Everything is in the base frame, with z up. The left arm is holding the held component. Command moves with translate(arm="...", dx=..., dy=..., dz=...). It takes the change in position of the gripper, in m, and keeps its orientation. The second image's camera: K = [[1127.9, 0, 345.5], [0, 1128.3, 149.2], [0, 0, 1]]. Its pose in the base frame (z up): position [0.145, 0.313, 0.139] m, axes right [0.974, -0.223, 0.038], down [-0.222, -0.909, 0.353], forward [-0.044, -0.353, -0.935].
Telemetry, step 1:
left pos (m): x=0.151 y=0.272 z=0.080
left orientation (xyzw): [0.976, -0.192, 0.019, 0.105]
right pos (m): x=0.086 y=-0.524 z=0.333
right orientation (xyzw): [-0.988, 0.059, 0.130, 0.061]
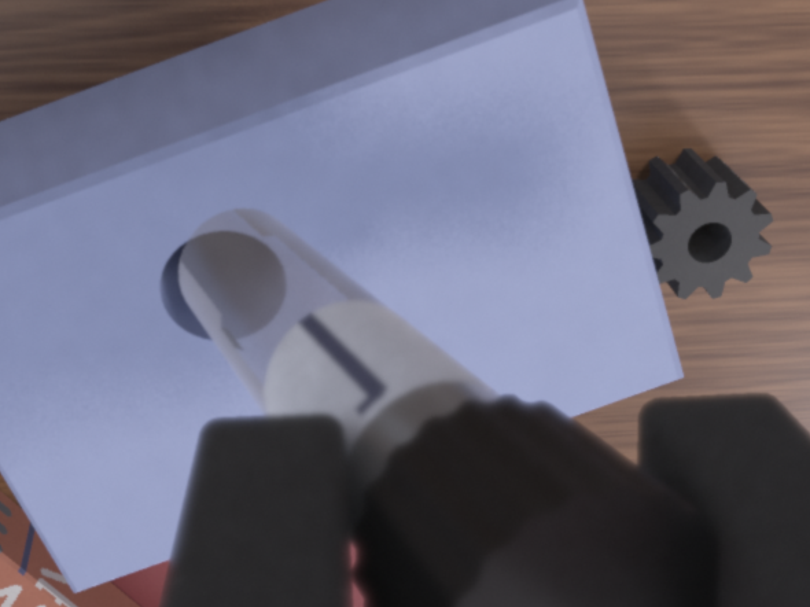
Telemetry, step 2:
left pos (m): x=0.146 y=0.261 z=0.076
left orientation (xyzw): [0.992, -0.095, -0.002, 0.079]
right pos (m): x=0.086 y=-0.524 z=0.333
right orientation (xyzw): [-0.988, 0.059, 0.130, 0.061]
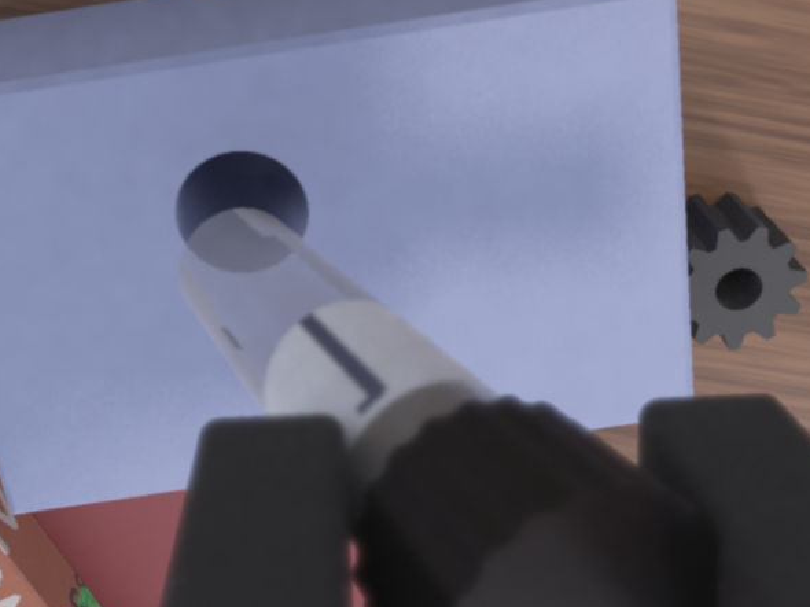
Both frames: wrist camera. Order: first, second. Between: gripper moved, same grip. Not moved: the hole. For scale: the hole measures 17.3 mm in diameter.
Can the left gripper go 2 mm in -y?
translate(arm="left", dx=0.000, dy=-0.002, dz=0.000)

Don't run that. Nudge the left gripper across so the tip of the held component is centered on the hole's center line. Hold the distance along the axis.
translate(arm="left", dx=0.000, dy=0.000, dz=0.000)

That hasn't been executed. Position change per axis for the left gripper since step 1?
x=-0.005 y=-0.011 z=-0.004

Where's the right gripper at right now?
x=0.086 y=-0.524 z=0.333
